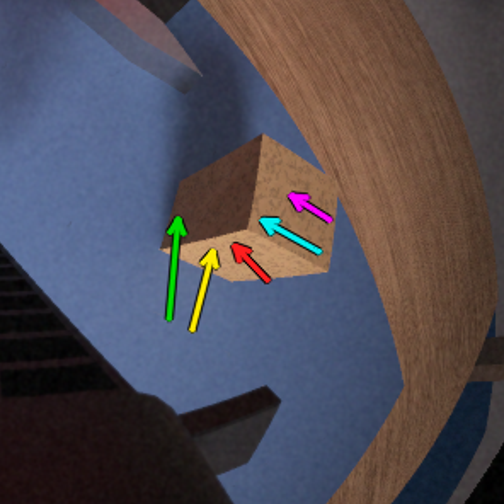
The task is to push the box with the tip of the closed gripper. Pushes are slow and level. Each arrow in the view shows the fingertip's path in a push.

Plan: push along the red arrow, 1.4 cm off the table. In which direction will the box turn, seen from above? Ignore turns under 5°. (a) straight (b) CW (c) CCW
a
